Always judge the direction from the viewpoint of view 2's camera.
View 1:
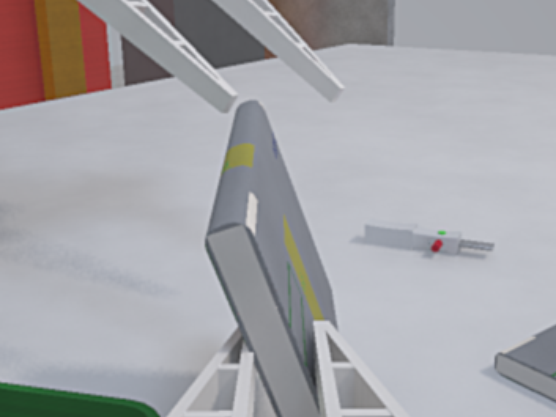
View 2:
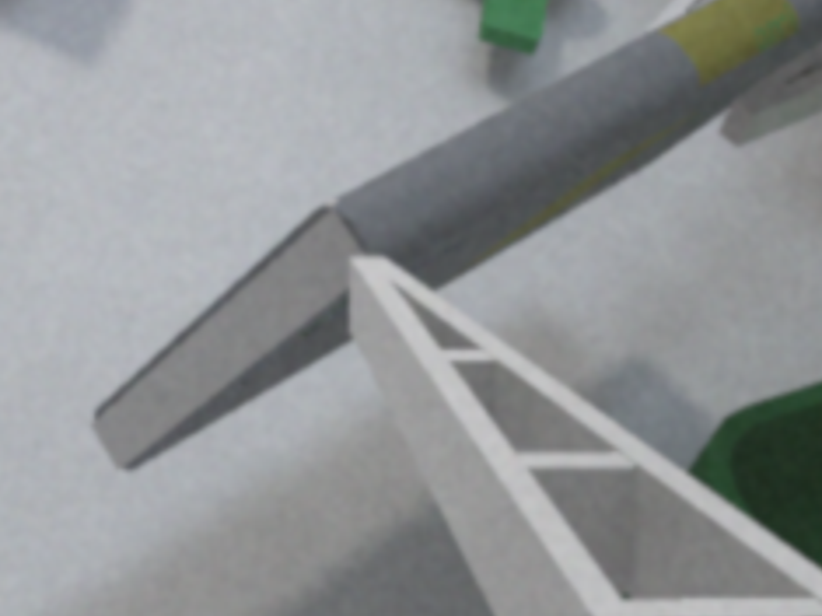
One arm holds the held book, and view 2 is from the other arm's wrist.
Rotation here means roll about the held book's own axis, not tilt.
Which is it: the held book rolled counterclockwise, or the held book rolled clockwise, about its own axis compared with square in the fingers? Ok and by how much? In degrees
Clockwise, 19°
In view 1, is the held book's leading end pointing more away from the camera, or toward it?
Away
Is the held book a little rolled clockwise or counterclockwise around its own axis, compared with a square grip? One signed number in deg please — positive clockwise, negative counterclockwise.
19
